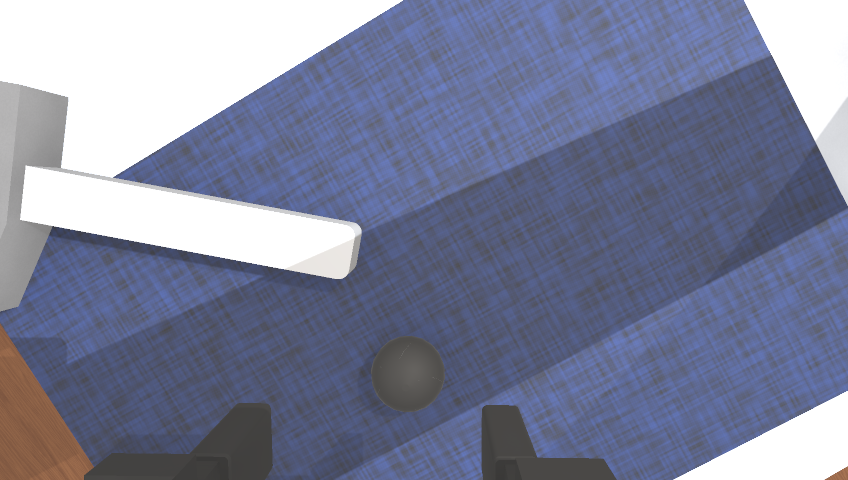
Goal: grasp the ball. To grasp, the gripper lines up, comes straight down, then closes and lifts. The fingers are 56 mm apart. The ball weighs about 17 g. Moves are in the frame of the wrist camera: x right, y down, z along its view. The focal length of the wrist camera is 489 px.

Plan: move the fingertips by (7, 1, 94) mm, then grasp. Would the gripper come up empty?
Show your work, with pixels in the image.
Open fingertips: (351, 357) and (473, 357)
Their height above the table: 44 mm
Way in: clear.
Between the pads: nothing. They close 8 mm short of it.
Answer: Yes

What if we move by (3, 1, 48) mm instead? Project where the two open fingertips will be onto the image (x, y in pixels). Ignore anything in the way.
(321, 386) and (474, 387)

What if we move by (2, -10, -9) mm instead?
(267, 409) and (492, 411)

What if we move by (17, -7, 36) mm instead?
(353, 372) and (517, 373)

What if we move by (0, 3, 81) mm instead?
(330, 367) and (459, 368)

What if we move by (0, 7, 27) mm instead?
(298, 423) and (471, 424)

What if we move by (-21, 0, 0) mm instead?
(194, 436) and (402, 438)

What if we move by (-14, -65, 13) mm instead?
(240, 197) and (429, 196)

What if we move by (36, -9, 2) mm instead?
(405, 398) and (612, 399)
